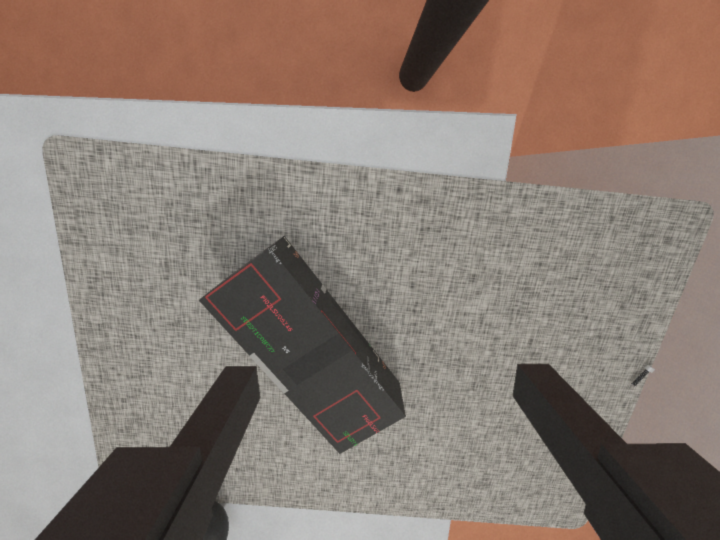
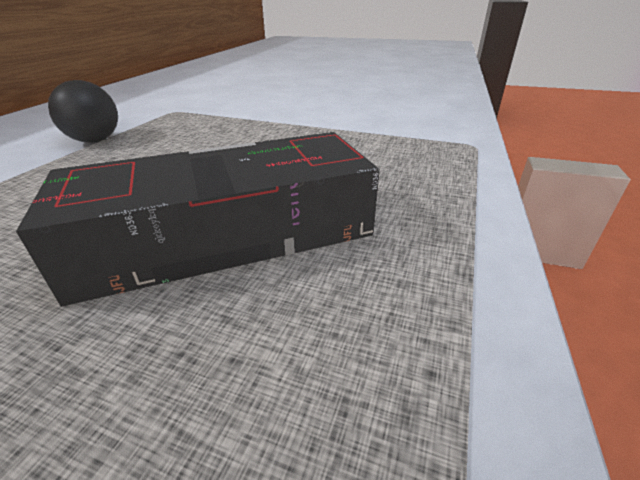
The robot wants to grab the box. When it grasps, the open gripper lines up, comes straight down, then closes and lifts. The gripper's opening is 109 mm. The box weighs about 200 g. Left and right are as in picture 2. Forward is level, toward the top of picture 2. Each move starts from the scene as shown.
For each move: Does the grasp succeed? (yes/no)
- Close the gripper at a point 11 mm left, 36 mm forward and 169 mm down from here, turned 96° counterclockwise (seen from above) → no
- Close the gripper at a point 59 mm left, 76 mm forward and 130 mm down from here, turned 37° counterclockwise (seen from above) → no
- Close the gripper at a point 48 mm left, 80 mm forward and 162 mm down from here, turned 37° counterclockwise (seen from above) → yes
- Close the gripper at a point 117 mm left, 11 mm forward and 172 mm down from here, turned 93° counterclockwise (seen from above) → no
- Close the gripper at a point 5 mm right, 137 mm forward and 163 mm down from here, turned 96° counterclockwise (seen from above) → no
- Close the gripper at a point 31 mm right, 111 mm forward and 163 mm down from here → no
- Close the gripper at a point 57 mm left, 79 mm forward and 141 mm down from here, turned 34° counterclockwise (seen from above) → yes
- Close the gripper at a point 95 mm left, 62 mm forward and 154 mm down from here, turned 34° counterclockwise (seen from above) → yes
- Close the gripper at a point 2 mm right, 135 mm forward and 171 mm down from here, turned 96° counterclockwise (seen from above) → no
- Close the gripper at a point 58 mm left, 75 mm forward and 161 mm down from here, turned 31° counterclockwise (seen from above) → yes
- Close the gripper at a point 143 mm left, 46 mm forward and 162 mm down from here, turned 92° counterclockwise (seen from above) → no
